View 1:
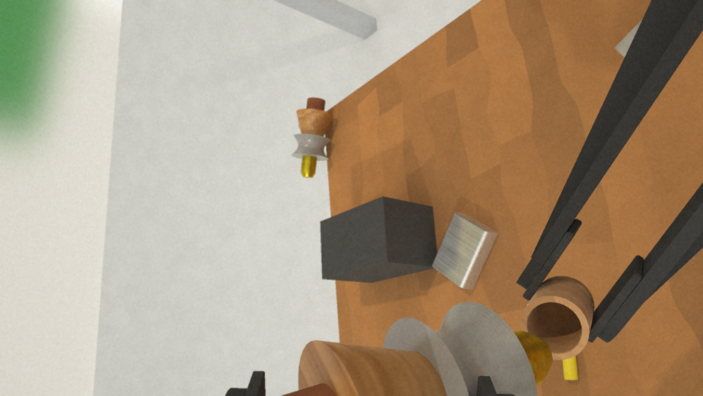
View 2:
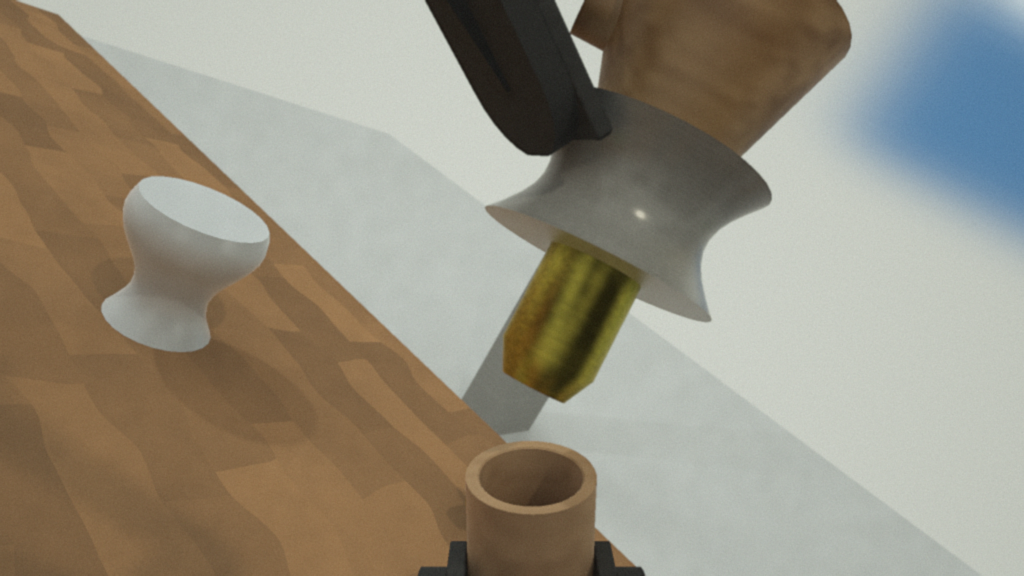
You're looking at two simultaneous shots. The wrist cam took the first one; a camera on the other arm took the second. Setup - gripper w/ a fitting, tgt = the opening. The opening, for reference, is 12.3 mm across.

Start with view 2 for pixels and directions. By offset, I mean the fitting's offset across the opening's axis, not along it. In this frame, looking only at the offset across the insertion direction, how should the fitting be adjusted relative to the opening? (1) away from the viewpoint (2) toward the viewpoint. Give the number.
2
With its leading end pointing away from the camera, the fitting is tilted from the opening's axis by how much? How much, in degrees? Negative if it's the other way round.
-23
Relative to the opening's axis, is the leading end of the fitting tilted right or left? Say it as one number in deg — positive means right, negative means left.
-27
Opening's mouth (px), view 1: x=553, y=328
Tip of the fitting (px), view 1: x=537, y=353
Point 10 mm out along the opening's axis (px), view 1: x=548, y=341
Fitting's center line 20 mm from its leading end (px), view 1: x=468, y=377
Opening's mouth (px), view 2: x=531, y=474
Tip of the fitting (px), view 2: x=533, y=387
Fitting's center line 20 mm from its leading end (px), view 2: x=609, y=237
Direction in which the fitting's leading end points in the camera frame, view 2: [-0.46, 0.89, -0.05]
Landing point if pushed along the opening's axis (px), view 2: x=532, y=457
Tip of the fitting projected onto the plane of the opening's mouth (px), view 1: x=543, y=339
